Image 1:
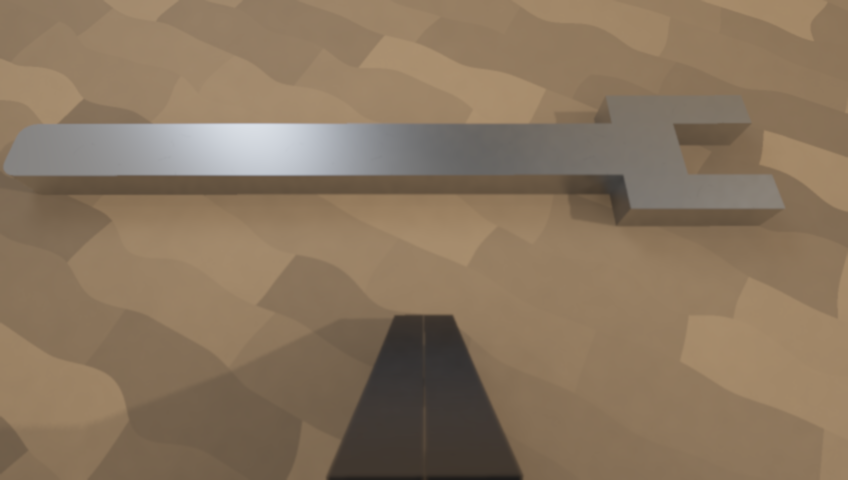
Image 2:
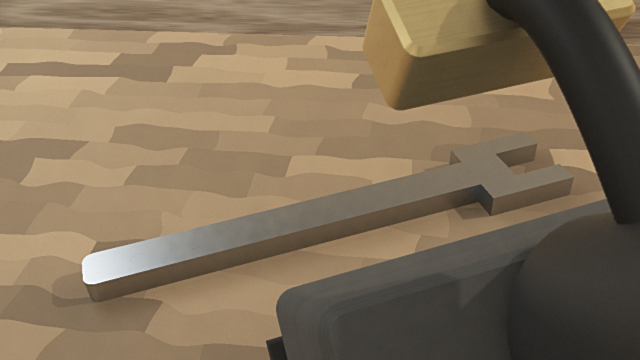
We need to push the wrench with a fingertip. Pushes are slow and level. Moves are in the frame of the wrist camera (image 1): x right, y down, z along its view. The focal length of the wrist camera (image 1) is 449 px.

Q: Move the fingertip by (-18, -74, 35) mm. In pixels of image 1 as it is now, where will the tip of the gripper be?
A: (371, 96)

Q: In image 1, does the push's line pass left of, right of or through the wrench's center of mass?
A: Left of it

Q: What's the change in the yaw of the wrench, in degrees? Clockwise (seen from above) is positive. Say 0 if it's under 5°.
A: 16

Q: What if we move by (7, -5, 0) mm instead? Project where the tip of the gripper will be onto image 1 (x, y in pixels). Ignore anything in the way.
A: (450, 317)
